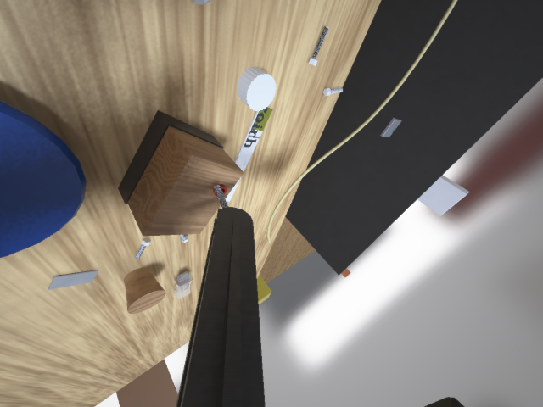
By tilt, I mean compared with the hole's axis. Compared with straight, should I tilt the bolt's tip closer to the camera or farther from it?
Farther from the camera.
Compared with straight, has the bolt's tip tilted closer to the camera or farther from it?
Closer to the camera.
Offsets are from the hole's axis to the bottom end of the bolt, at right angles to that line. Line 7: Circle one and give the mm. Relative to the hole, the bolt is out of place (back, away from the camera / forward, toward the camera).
Forward, toward the camera, 7.9 mm
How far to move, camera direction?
7.9 mm away from the camera.
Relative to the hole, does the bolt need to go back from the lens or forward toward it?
Back from the lens, 7.9 mm.
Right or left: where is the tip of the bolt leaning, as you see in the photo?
right
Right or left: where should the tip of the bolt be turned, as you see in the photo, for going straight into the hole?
left
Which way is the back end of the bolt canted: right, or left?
It's canted left.
